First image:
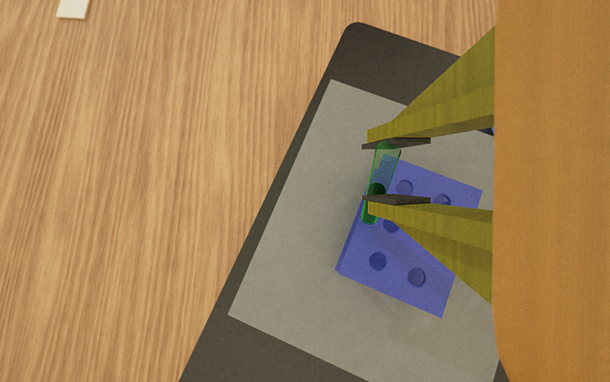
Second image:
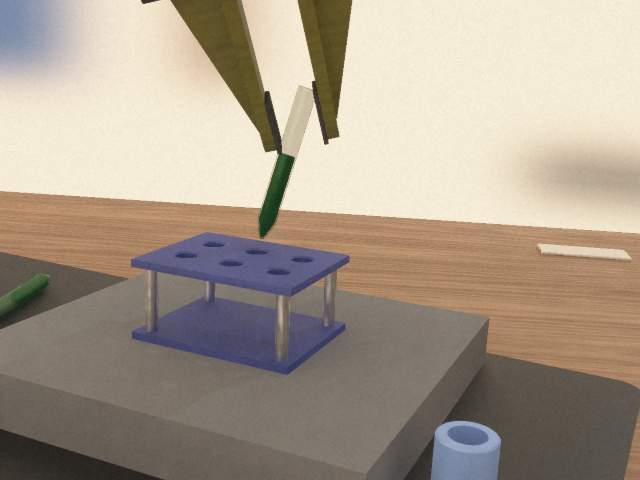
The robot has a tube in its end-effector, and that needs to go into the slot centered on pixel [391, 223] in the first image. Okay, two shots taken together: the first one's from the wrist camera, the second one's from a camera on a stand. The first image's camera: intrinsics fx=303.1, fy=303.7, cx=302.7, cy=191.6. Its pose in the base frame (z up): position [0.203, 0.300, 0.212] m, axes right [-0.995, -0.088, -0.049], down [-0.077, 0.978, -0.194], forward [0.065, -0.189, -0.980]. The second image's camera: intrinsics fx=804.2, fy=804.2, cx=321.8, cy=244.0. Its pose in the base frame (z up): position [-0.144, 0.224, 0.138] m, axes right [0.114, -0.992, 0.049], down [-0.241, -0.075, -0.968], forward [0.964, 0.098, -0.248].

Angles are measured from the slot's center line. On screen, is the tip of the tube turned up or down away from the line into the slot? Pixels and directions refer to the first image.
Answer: down
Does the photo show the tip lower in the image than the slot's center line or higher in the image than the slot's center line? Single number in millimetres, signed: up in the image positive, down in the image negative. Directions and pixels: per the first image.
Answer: 1
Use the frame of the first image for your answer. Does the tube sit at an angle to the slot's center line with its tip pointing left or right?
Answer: Right
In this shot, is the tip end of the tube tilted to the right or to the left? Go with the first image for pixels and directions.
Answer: It's tilted to the right.
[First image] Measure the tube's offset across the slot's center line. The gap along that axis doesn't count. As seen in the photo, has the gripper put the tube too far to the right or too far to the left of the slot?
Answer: It has put it too far to the left.
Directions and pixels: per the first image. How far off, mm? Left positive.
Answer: 13 mm
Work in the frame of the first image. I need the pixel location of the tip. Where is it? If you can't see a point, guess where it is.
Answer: (367,222)
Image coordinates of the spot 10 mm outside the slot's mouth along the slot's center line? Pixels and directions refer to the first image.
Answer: (396,221)
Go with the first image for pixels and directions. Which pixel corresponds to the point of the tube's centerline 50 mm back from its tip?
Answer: (381,173)
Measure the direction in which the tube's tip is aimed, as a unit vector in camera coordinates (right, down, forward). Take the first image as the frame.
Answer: [0.09, 0.44, 0.89]
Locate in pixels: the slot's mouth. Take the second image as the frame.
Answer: (256,251)
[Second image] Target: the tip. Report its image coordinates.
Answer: (261,238)
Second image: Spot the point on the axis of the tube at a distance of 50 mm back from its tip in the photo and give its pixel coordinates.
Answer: (296,123)
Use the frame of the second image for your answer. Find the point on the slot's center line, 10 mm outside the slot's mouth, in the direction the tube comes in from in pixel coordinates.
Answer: (257,227)
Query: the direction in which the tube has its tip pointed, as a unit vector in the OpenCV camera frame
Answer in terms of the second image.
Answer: [-0.31, 0.93, 0.20]
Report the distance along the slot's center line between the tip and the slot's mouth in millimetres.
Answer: 2 mm
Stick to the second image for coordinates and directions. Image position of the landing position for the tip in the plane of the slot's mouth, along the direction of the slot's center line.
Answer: (261,243)
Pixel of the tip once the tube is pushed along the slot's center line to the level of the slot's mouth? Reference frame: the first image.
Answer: (367,222)
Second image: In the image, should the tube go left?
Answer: Yes
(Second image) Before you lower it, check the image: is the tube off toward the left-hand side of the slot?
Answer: No
